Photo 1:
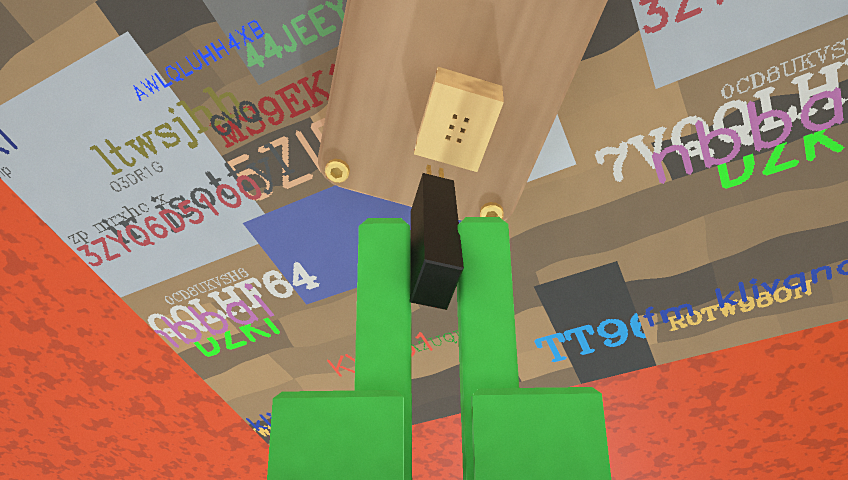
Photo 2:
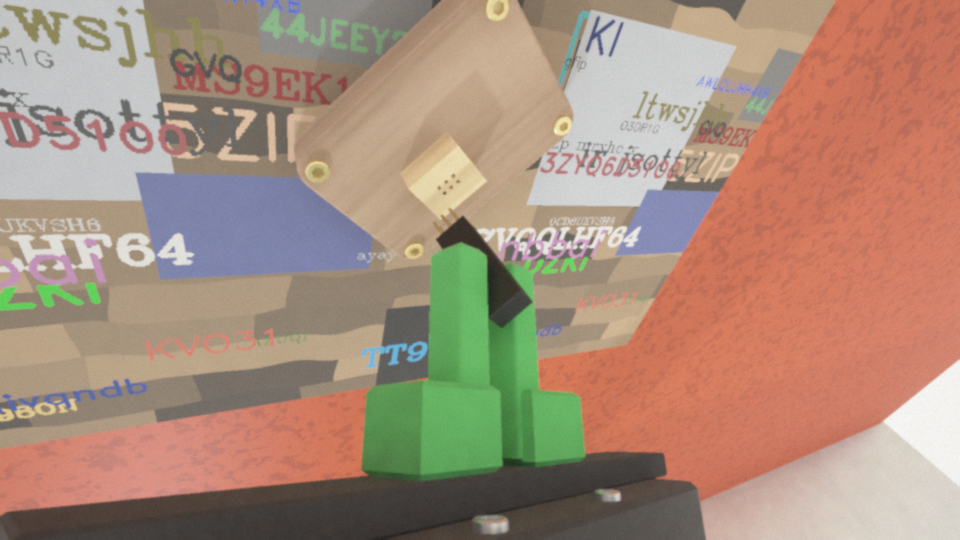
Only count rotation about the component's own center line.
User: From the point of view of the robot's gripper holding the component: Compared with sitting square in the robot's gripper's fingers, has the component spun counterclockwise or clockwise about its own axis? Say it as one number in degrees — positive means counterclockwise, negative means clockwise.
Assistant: -16
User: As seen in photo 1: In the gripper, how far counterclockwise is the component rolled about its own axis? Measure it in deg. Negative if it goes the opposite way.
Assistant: -16
